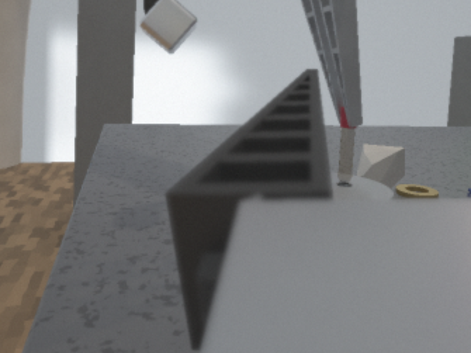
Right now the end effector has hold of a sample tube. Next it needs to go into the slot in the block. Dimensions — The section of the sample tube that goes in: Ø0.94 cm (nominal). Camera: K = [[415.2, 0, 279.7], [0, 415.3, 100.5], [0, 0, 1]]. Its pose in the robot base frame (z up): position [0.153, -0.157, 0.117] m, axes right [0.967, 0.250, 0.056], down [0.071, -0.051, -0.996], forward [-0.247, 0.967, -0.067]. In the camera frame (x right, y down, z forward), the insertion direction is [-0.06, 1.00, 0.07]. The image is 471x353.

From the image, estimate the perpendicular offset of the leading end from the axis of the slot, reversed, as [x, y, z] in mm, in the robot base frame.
[0.4, -4.7, 0.0]
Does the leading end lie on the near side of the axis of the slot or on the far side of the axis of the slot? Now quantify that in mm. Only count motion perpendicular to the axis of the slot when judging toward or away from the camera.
Hard to tell from this view: probably between 1.0 mm to the far side and 17.0 mm to the far side. A closer look or another angle would help.
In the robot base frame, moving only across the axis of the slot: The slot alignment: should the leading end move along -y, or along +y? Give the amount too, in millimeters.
Hard to tell from this view: somewhere between 15.0 mm -y and 0.0 mm. I'd look again from closer, or from another side.
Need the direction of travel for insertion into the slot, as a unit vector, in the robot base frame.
[0.00, 0.00, -1.00]
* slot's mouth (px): (344, 184)
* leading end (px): (344, 182)
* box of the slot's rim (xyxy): [337, 182, 351, 186]
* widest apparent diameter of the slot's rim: 15 px
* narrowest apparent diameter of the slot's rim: 4 px
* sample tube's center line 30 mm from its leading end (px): (347, 139)
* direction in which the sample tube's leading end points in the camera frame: [-0.06, 1.00, 0.07]
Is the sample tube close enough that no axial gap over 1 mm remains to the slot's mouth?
yes
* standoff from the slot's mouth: 0.2 mm
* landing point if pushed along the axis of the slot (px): (344, 182)
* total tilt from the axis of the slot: 0 degrees
